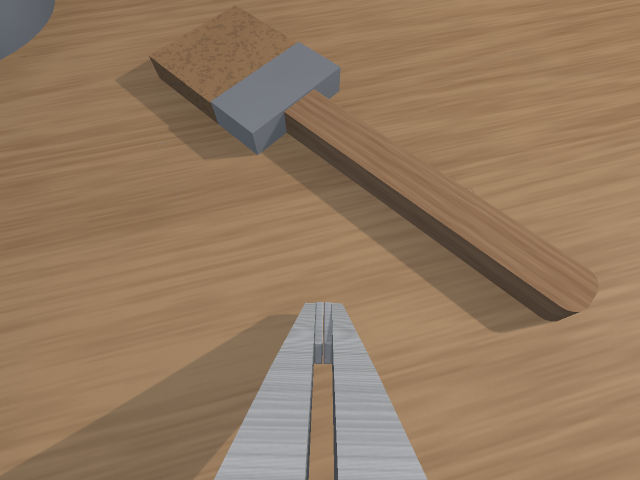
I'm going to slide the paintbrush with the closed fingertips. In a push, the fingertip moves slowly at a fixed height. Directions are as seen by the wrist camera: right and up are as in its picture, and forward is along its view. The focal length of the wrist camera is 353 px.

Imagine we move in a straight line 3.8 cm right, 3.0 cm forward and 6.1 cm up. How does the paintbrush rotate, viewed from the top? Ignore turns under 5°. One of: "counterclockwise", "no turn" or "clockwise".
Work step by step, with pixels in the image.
The push goes from [323, 311] to [414, 150].
In the image, it goes mostly up.
The center of mass is at [306, 115].
The push's line passes right of the center of mass.
Pushing up, right of the center of mass, turns it counterclockwise.
Answer: counterclockwise

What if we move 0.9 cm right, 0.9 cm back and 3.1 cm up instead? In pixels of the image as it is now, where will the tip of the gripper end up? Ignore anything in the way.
[352, 213]

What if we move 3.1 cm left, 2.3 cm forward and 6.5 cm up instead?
[244, 133]
